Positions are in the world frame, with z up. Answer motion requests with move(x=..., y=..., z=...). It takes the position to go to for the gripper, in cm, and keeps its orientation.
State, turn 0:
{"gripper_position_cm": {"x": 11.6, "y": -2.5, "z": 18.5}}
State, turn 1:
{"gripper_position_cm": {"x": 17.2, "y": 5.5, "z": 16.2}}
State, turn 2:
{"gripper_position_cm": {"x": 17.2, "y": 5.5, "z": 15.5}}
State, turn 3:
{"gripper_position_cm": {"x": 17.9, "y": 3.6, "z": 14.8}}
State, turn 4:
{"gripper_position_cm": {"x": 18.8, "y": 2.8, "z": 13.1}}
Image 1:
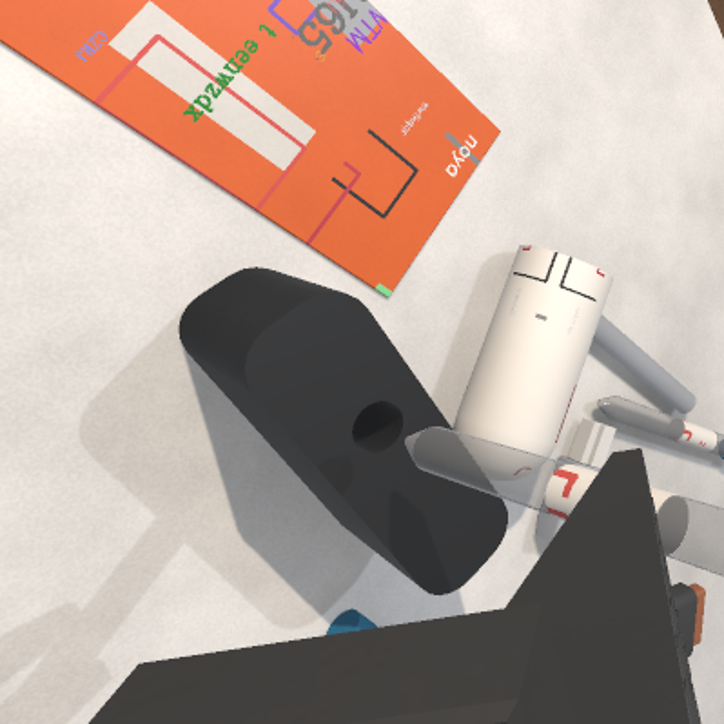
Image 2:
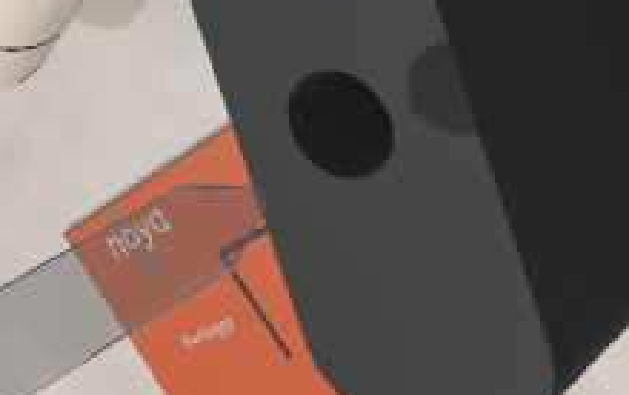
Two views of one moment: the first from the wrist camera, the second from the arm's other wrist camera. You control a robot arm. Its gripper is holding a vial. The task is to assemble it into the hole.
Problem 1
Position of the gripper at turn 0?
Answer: {"x": 11.6, "y": -2.5, "z": 18.5}
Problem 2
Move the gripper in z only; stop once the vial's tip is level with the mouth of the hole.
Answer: move(x=18.8, y=2.8, z=11.5)
